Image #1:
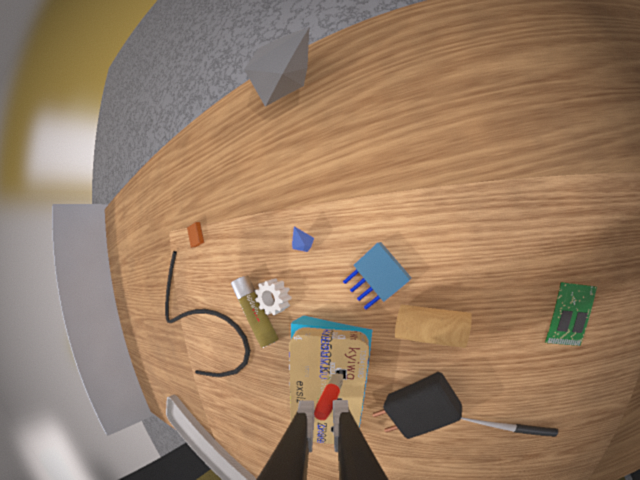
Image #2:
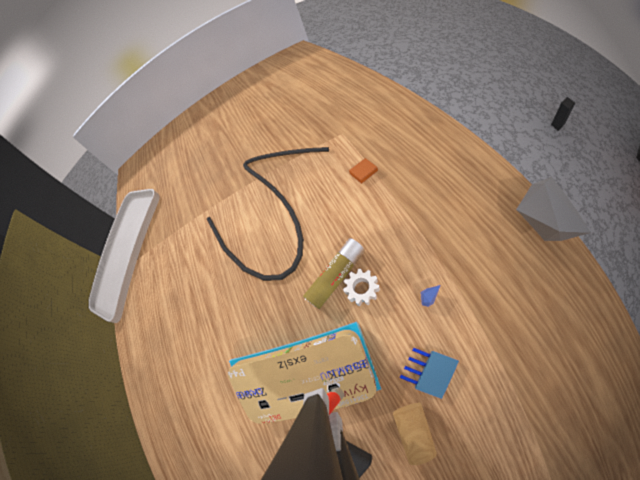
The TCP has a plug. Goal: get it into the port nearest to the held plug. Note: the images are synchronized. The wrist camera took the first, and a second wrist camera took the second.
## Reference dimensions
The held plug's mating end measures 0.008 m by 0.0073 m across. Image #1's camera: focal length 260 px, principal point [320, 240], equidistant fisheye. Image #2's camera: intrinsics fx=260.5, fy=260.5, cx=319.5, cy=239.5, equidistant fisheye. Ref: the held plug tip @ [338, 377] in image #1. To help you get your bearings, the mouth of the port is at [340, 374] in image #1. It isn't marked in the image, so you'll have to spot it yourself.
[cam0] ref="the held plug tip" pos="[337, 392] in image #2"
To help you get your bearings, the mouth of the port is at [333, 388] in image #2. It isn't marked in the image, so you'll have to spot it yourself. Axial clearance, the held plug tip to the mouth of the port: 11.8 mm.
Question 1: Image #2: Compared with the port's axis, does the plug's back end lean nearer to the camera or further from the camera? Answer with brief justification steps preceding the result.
Tip at [337, 392]
20 mm back along its center line: [329, 402]
If it were straight, that would be at [335, 406]
The difference has a component of 2.5 px nearer to the camera
At about 1.25 px/mm, that's 2.5 / 1.25 = 2.0 mm
Its back end leans asin(2.0 / 20) = 6° that way, so its tip points further from the camera
=> Nearer
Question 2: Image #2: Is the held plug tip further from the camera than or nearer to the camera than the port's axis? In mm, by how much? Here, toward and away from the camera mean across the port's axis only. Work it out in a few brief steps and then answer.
Image #2: tip at [337, 392], port at [333, 388]
Image #1: tip at [338, 377], port at [340, 374]
Let g be the gap along the axis, d the offset away from image #2's camera, and s the offset to the right in image #2
s ≈ 3.5 mm
In image #2 it looks 2.5 mm out along the axis: 0.47 g + 0.88 d - 0.02 s = 2.5
In image #1 it looks -1.5 mm across the axis (right is positive): 0.9 d + 0.44 s = -1.5
Solving: g = 11.8 mm, d = -3.4 mm
=> 3.4 mm nearer
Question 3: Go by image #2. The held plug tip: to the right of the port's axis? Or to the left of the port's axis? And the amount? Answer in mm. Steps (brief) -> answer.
Tip at [337, 392], port at [333, 388]
Gap along the axis ≈ 11.8 mm
Pushed straight in, it lands at [339, 385]
Its miss has a component of 4.7 px to the right
Scale that way ≈ 1.33 px/mm
Offset = 4.7 / 1.33 = 3.5 mm
=> 3.5 mm right
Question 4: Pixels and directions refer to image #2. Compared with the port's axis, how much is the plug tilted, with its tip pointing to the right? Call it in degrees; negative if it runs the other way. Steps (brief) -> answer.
Tip at [337, 392]
20 mm back along its center line: [329, 402]
If it were straight, that would be at [335, 406]
The difference has a component of 7.2 px to the left
At about 1.57 px/mm, that's 7.2 / 1.57 = 4.6 mm
Its back end leans asin(4.6 / 20) = 13° that way, so its tip points to the right
=> 13
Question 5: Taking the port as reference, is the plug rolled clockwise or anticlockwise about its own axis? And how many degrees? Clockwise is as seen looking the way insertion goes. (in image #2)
4 degrees anticlockwise
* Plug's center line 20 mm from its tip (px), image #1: [329, 397]
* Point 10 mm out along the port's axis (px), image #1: [339, 381]
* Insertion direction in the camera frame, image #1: [0.14, -0.07, 0.99]
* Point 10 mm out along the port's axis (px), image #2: [332, 394]
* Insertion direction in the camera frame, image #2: [0.13, 0.08, 0.99]
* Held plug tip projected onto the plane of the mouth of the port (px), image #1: [339, 368]
